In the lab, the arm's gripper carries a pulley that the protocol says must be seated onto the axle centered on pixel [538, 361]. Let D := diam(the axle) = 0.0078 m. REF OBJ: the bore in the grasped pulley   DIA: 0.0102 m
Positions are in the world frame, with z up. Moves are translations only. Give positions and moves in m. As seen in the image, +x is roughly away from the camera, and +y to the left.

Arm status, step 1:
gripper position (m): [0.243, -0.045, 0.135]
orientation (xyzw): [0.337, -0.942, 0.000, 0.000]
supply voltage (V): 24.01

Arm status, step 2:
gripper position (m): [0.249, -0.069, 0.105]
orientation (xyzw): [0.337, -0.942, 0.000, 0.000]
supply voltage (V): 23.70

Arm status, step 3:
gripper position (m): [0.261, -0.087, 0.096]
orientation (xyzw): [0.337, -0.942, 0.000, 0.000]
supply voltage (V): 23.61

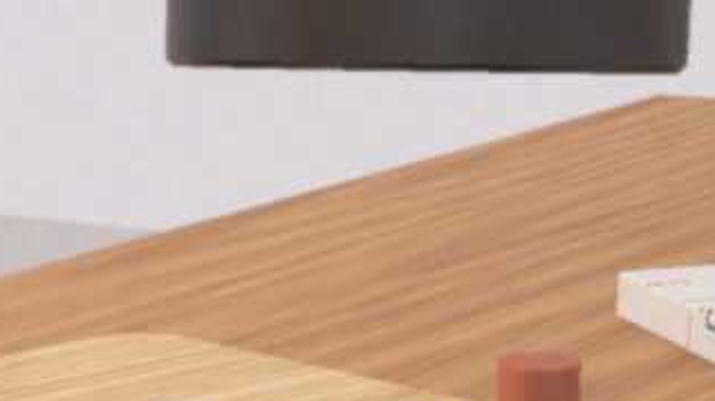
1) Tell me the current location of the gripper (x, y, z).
[0.261, -0.087, 0.096]
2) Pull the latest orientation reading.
[0.337, -0.942, 0.000, 0.000]
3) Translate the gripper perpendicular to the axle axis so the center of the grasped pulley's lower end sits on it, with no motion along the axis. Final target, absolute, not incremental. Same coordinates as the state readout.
[0.234, -0.095, 0.096]
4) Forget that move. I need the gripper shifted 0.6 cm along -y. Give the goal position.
[0.261, -0.093, 0.096]
